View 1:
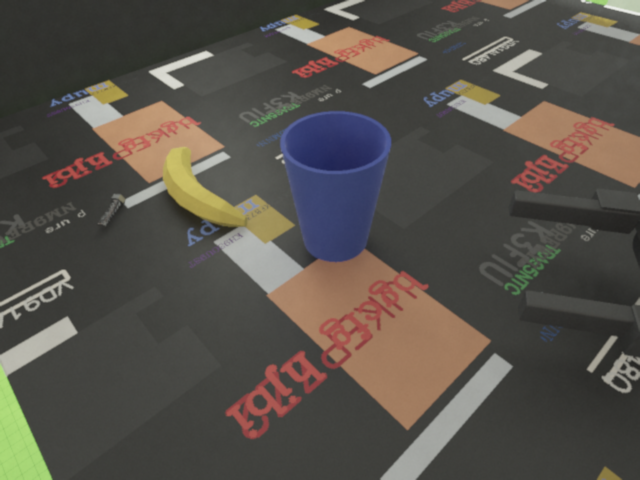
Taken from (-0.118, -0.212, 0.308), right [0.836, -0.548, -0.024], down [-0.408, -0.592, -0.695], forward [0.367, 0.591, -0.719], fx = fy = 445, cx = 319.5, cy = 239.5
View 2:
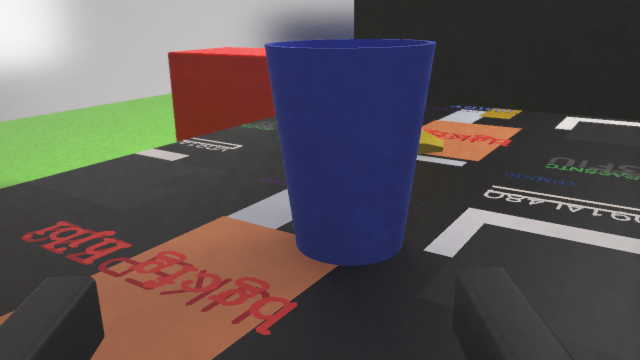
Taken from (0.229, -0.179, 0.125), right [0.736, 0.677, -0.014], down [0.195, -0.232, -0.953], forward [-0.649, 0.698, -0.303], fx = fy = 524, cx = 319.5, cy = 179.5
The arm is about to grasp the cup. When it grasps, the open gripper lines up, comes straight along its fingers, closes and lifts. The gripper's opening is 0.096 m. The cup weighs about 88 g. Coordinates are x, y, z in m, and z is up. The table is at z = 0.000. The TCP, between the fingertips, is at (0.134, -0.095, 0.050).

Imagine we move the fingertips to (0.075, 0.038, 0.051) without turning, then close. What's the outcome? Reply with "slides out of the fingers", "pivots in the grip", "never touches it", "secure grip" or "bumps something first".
bumps something first

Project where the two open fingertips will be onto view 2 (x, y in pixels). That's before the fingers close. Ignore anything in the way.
(295, 162) and (478, 159)

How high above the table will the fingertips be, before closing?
0.051 m
